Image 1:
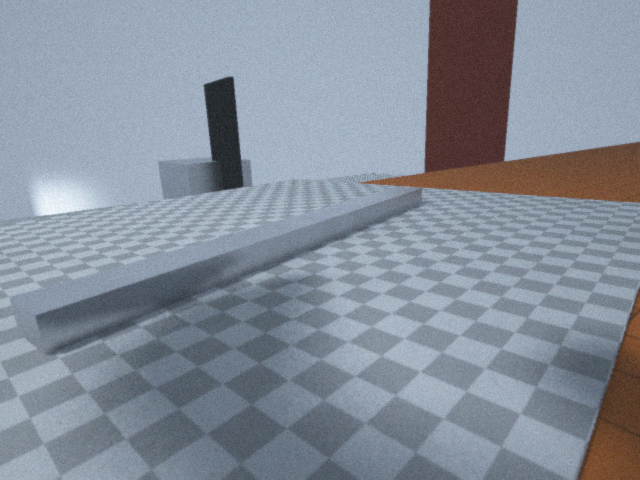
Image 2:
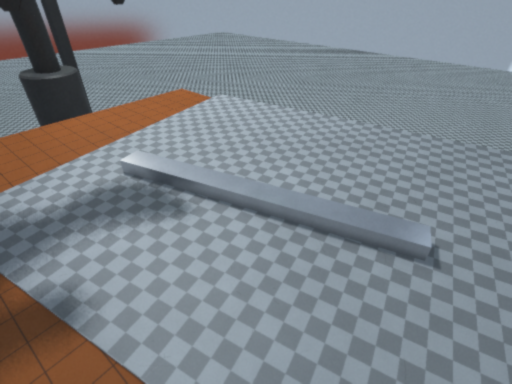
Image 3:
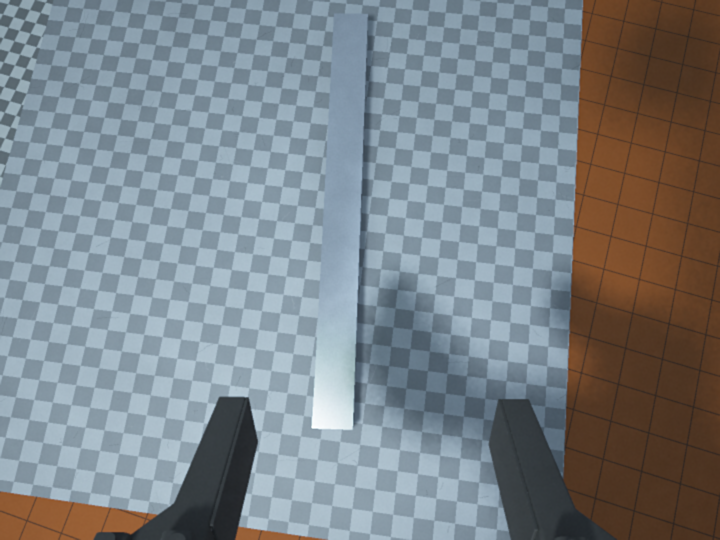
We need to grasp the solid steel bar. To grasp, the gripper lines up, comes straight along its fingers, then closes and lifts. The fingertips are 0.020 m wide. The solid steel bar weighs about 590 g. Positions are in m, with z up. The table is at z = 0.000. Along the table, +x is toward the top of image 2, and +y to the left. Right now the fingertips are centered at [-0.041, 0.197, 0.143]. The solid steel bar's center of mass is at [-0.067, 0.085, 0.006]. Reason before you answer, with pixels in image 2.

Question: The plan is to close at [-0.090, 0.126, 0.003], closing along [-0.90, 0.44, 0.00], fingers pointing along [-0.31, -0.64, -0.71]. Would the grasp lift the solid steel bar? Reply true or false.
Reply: Open fingertips: [169, 245] and [223, 191]
Their height above the table: 0.003 m
Way in: a finger hits the solid steel bar at [204, 171].
Answer: false
